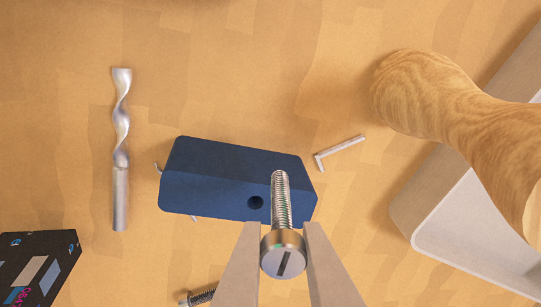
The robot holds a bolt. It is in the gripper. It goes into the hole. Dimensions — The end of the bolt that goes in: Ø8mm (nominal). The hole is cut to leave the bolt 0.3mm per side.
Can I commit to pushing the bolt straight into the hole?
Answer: Not yet. Tilt the bolt's rear end 6 deg right, pivoting on its tip. Shift the bolt 13.8 mm left and 18.1 mm away from the camera. Then slide it straight in.
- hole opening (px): (255, 202)
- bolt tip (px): (279, 177)
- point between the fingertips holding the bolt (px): (281, 232)
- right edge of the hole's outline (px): (263, 201)
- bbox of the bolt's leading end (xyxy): [271, 169, 287, 184]
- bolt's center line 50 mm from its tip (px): (283, 257)
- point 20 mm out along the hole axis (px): (258, 228)
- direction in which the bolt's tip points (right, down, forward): [0.00, -0.44, 0.90]
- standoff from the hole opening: 9.3 mm
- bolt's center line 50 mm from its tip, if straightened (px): (301, 256)
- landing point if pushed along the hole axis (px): (276, 167)
